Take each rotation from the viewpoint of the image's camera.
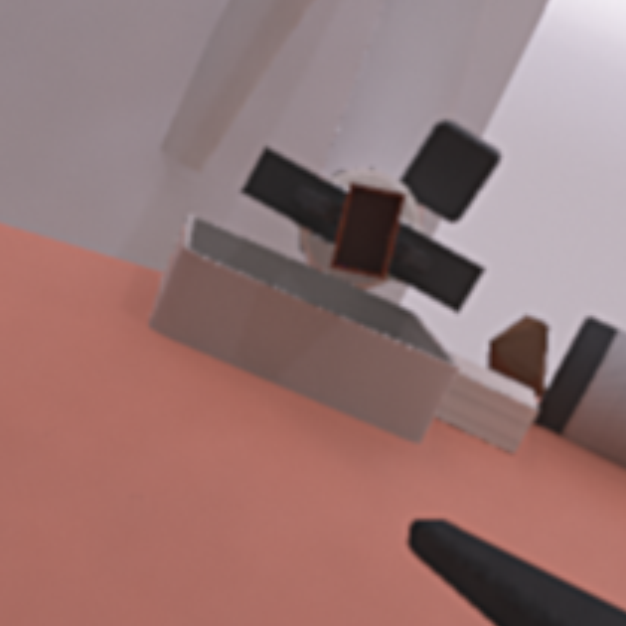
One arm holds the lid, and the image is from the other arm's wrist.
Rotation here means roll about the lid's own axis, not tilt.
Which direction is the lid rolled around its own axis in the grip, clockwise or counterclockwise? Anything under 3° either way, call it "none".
counterclockwise
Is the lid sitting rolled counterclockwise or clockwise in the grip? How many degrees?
counterclockwise, 16.7°
